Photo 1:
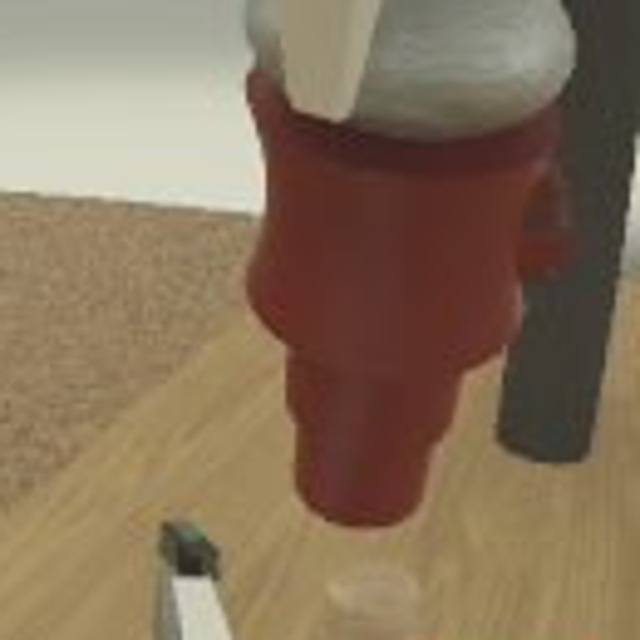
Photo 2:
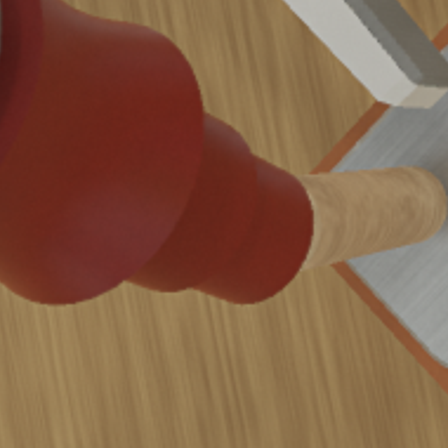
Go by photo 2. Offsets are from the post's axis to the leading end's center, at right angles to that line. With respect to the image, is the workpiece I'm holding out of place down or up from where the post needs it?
down

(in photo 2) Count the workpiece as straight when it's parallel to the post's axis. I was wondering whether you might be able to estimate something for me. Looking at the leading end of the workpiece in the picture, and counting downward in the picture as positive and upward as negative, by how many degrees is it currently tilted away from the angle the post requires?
+20°

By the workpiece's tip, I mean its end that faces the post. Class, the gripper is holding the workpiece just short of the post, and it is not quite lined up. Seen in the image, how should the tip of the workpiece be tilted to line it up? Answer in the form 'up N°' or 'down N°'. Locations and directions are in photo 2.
up 20°

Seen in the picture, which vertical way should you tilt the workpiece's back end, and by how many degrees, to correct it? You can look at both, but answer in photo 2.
Down, 20°

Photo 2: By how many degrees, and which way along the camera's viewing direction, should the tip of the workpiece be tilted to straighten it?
8° away from the camera

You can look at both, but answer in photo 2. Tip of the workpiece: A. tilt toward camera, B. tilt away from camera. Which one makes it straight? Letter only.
B

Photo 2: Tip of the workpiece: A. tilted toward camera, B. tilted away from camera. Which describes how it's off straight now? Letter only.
A

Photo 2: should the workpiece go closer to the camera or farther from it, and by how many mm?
farther from the camera, 4 mm

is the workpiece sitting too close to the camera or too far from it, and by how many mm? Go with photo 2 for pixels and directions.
too close to the camera, 4 mm
